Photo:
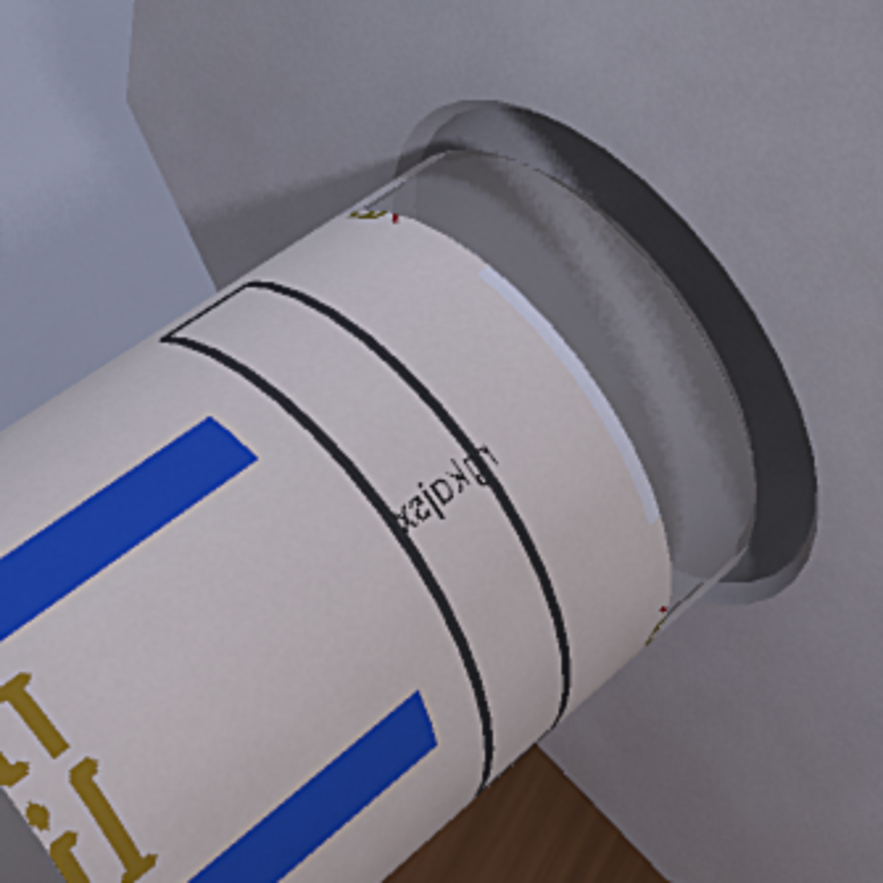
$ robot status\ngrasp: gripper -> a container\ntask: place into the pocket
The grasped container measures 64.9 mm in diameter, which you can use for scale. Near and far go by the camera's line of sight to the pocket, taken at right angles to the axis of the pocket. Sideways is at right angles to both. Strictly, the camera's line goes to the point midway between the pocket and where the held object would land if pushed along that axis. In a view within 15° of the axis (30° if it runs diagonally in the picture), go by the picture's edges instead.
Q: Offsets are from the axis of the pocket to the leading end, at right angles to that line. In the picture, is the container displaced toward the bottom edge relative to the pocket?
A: No
